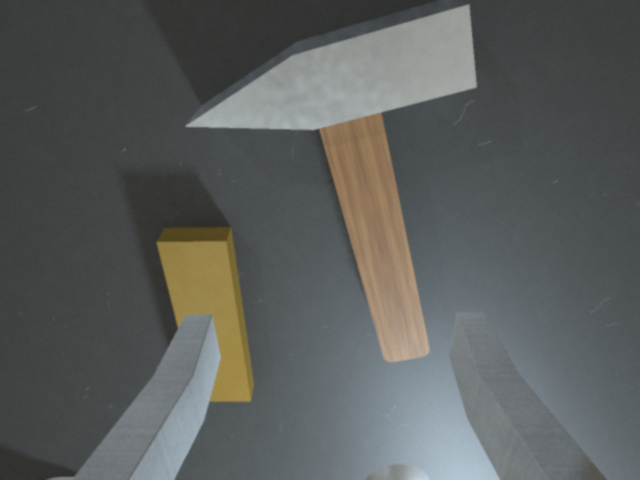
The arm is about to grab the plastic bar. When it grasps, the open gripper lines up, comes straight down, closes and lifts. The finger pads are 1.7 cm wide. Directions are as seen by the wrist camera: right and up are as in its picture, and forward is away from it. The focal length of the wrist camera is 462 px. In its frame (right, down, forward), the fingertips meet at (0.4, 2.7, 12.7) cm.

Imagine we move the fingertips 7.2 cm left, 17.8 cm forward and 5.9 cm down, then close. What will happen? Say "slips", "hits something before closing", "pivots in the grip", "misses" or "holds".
holds

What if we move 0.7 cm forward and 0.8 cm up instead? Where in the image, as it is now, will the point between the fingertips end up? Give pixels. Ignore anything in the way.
(333, 304)

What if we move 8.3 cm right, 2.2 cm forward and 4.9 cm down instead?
(587, 475)

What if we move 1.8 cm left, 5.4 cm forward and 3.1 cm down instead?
(283, 386)

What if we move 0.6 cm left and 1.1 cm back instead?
(311, 345)
